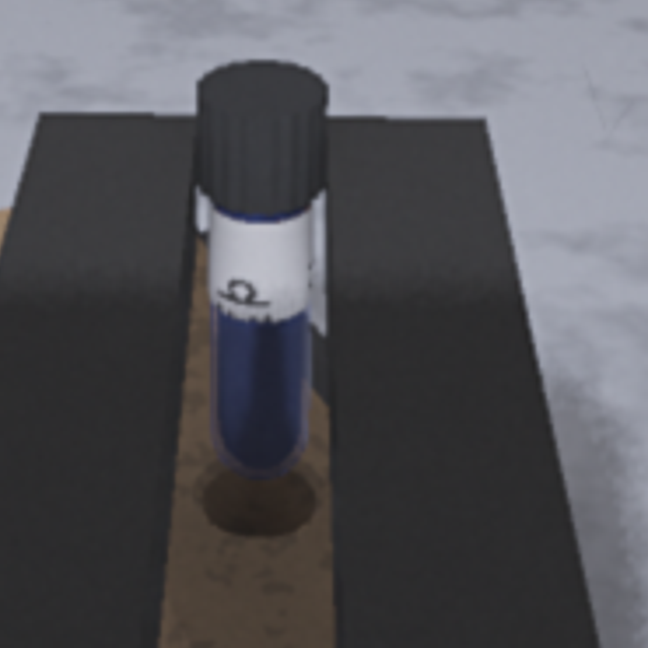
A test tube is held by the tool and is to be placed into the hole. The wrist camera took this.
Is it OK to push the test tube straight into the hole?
Yes. It's lined up and straight, so push it straight in.
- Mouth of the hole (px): (259, 492)
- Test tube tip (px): (259, 468)
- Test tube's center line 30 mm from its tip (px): (261, 163)
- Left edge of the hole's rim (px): (201, 492)
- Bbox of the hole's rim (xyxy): [201, 456, 317, 531]
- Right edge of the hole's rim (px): (317, 493)
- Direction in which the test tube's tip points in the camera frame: [0.00, 0.92, 0.39]
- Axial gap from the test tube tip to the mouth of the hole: 2.4 mm
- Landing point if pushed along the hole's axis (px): (259, 490)
